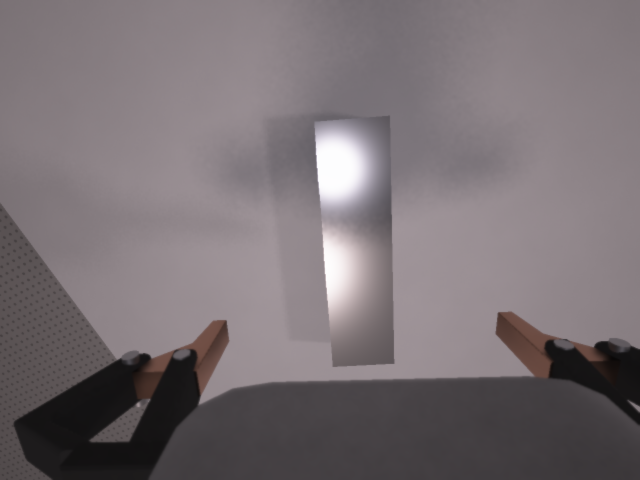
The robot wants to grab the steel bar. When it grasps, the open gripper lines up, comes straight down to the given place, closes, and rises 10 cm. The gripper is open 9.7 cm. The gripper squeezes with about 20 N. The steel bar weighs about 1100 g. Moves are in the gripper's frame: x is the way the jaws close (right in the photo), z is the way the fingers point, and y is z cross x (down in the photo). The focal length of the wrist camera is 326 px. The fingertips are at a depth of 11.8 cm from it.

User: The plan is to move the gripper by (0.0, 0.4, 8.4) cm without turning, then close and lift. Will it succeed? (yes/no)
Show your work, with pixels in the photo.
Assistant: Open fingertips: (268, 263) and (427, 258)
Their height above the table: 0.9 cm
Way in: clear.
The fingers overlap it by 1.7 cm from their tips.
Width at the pads: 3.7 cm
Once gripped, the pads press on it head-on.
Weight: about 1100 g
Center of mass: (356, 248), 1.0 cm horizontally from the middle of where it's gripped
The pads can hold that.
Answer: yes

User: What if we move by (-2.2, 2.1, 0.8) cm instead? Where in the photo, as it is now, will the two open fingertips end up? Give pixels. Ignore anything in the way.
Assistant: (185, 368) and (424, 363)

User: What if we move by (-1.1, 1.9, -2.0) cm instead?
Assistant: (183, 417) and (485, 411)
